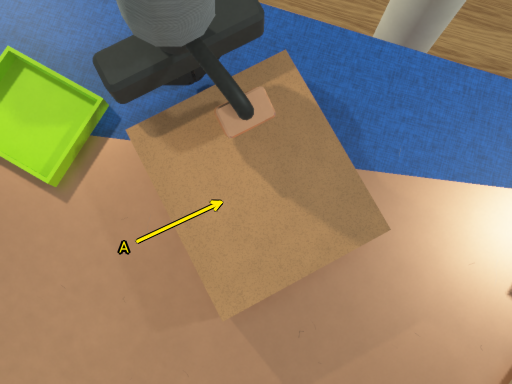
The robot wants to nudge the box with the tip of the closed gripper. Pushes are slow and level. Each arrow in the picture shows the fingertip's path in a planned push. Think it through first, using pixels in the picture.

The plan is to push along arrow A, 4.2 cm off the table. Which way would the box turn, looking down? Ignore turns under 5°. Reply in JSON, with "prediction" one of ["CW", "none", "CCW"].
Center of mass: (255, 185)
Path: (137, 241) to (220, 202)
Looking along the push, its line passes 0.2 cm right of the center of mass.
That leaves almost no lever to turn it.
Answer: {"prediction": "none"}
